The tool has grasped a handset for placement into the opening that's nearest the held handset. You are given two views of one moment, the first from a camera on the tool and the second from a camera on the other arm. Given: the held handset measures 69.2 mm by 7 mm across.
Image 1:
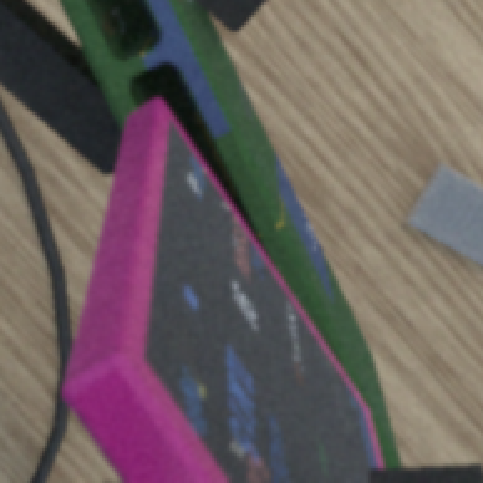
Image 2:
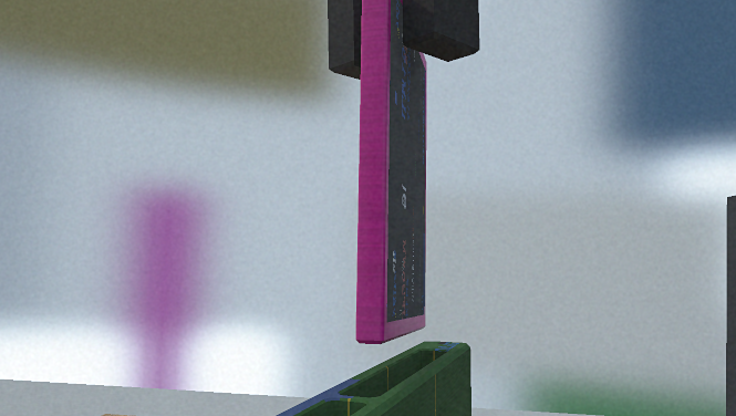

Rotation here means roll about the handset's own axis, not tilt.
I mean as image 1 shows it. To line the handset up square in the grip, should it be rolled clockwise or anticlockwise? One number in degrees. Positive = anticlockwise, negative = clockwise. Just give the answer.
-31

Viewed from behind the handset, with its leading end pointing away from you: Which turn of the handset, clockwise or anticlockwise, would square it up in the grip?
Clockwise

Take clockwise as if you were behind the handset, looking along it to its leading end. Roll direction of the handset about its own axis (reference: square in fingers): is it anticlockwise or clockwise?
Anticlockwise

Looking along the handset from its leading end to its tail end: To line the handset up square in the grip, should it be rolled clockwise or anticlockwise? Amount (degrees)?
31° anticlockwise
